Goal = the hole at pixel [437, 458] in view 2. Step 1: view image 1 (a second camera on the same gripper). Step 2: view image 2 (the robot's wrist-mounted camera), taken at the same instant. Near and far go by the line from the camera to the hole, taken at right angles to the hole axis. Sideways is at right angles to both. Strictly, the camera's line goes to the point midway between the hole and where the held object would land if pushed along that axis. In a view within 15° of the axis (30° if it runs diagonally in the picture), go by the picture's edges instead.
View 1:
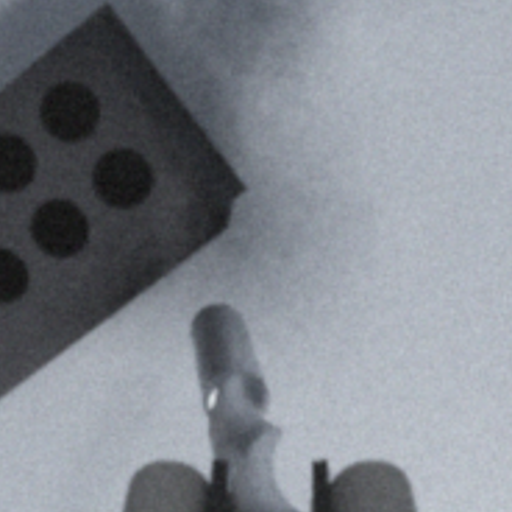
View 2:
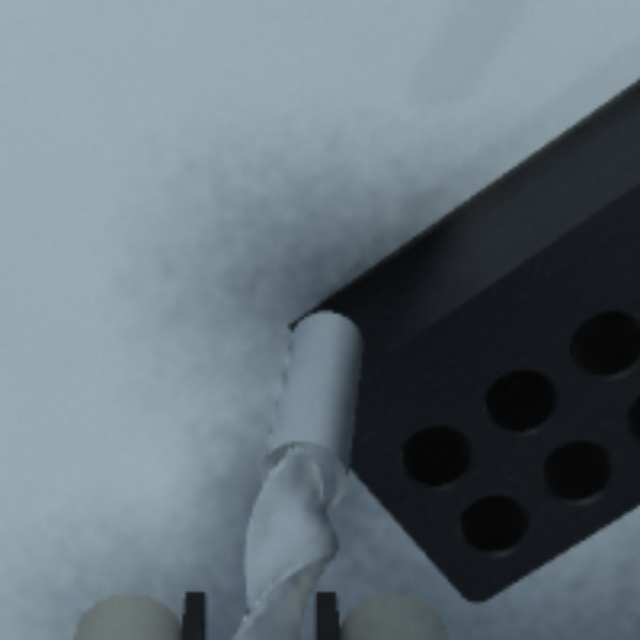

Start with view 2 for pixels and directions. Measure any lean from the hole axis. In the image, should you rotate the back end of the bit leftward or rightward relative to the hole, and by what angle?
Rightward, 8°

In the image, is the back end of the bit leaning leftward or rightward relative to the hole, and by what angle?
Leftward, 8°

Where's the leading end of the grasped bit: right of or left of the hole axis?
left

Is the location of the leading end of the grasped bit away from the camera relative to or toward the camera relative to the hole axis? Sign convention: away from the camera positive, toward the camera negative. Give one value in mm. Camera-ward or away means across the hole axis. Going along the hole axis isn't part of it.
-32.1

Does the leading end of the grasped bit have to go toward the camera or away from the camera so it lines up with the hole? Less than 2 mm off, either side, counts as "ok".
away

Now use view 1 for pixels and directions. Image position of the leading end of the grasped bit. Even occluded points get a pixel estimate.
(217, 327)

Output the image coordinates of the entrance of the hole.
(122, 179)

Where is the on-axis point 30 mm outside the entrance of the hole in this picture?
(96, 213)

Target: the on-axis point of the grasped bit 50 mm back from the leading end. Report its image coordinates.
(244, 432)

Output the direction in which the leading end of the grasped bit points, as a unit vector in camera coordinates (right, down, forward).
[-0.13, -0.13, 0.98]

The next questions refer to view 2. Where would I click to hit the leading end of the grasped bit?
(327, 340)

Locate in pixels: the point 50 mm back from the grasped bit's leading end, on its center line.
(293, 539)

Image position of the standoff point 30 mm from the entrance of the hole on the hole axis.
(465, 568)

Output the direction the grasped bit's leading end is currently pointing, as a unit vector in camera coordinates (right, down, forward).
[0.13, -0.34, 0.93]

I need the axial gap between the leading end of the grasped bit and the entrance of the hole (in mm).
10.7 mm

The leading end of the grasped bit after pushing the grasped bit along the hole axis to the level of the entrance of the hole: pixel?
(324, 311)

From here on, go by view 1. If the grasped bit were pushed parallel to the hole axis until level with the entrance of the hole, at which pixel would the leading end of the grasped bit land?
(220, 310)

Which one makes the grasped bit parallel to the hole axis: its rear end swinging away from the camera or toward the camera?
away

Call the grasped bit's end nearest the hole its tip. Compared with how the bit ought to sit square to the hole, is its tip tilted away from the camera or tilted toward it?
Away from the camera
